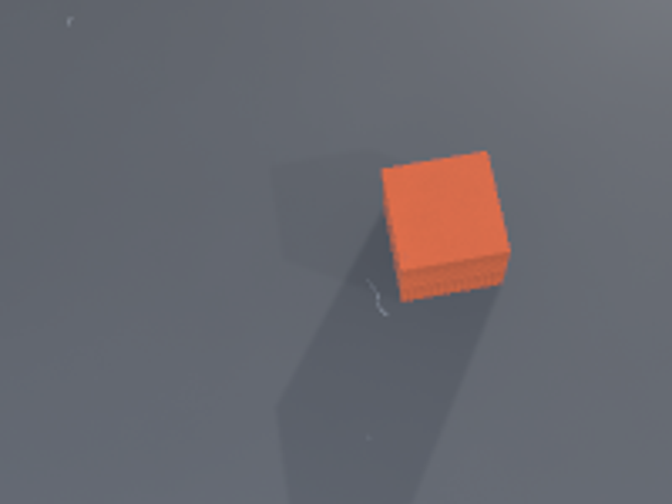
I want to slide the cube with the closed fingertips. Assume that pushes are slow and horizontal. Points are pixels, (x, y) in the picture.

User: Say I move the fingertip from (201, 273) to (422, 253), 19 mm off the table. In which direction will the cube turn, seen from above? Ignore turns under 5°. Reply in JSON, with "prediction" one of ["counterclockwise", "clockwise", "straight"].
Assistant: {"prediction": "counterclockwise"}
